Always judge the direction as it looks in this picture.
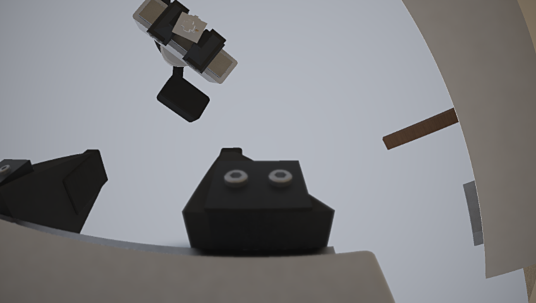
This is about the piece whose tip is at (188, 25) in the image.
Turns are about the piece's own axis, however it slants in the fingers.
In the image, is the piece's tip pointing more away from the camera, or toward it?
Toward
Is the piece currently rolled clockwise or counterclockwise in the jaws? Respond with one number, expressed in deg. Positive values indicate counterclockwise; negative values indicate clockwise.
13
